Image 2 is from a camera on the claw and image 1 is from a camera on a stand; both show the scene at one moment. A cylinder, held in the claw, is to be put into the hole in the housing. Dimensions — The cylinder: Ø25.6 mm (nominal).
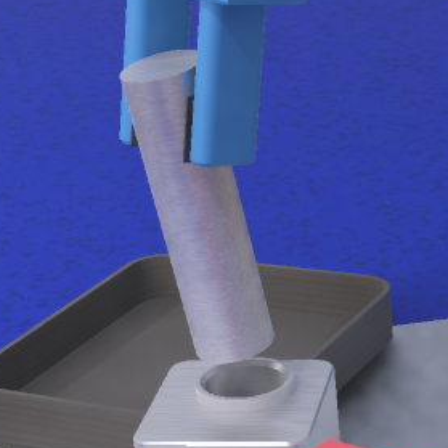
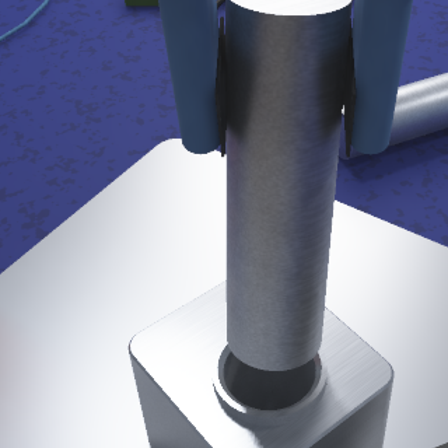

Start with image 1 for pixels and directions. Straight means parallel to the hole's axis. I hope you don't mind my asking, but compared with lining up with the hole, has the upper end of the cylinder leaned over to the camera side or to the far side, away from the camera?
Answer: Camera side
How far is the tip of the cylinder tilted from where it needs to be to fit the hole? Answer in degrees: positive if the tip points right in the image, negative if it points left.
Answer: +8°
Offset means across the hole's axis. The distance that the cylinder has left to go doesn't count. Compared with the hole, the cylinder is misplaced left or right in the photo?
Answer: Left
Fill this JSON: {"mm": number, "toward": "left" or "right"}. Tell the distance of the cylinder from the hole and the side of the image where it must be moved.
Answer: {"mm": 1.8, "toward": "right"}
